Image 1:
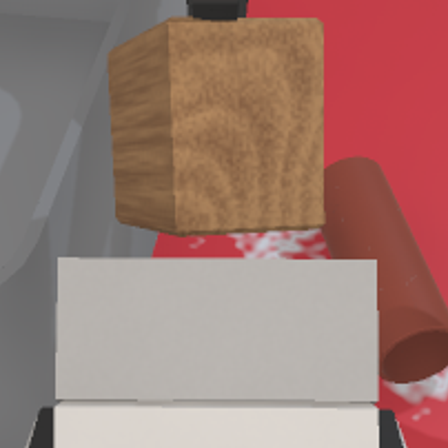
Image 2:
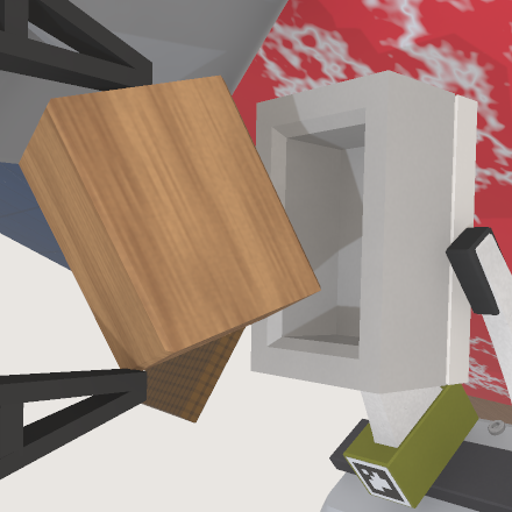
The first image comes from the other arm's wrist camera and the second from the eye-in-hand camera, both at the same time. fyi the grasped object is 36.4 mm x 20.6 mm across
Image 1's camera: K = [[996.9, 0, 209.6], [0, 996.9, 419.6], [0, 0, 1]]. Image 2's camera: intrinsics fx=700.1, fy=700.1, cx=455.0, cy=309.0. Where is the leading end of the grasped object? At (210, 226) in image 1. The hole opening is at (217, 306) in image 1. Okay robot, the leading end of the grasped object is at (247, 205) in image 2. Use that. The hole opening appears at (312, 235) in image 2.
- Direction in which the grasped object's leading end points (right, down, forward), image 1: [0.03, 0.97, 0.25]
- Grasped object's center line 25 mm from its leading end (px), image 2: (98, 248)
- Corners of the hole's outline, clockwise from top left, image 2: (277, 136), (357, 120), (351, 346), (273, 337)
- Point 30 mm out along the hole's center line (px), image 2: (149, 220)
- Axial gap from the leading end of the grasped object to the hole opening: 13 mm
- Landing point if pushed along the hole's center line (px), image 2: (309, 213)
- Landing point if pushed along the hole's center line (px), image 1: (209, 312)
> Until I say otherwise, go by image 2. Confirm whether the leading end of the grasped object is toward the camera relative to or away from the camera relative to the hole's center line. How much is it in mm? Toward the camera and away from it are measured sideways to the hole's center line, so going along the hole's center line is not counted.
Away, 1 mm
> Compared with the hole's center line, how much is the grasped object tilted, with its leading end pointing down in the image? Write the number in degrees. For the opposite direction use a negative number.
-20
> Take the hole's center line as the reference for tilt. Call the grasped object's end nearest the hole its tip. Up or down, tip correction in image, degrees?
Down 20°
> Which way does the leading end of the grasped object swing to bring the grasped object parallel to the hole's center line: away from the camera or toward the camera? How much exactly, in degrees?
0°
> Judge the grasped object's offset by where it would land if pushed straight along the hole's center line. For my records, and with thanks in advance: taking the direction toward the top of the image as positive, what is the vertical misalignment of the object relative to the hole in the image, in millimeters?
+4 mm
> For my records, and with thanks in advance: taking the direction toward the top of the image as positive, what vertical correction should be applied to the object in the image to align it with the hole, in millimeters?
-4 mm
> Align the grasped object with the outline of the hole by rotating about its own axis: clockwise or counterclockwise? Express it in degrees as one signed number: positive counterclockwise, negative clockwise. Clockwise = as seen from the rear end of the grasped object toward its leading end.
-17
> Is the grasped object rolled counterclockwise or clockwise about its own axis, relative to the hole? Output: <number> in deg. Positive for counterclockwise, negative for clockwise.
+17
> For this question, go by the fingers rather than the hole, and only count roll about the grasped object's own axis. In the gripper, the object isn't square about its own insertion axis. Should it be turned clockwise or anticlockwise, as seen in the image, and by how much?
clockwise, 17°
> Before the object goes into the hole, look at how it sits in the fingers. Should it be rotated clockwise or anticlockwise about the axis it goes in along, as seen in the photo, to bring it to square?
It should be rotated clockwise.
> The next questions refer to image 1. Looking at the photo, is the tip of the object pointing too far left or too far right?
It's pointing too far right.
